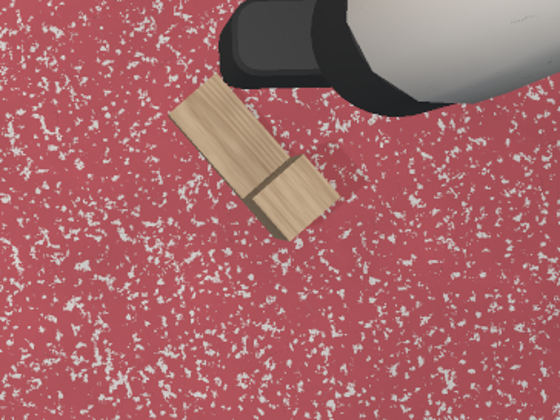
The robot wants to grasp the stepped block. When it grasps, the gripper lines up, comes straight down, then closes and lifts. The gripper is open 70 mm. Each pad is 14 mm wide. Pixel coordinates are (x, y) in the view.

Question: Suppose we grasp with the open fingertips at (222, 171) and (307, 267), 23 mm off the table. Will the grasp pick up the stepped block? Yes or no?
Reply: Yes
